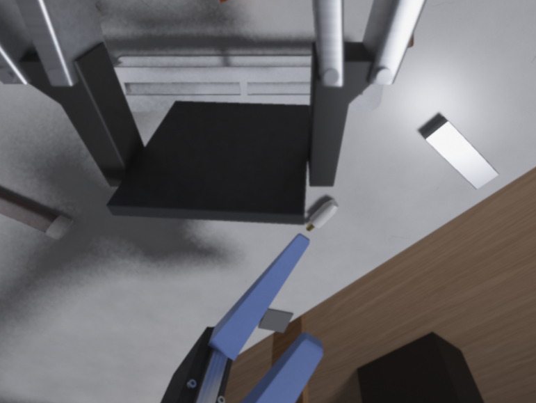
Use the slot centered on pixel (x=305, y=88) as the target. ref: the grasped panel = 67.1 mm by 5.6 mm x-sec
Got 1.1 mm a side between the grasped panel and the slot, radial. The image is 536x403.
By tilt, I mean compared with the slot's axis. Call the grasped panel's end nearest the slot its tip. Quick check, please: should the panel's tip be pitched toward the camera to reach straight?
No
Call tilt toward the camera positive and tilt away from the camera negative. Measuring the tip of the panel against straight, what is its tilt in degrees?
+12°
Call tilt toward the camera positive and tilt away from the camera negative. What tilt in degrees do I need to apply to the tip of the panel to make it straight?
-12°
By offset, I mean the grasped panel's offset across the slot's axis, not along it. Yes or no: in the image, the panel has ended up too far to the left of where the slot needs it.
Yes
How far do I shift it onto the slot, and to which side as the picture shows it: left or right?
32 mm to the right
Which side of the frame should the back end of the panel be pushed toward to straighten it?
Right
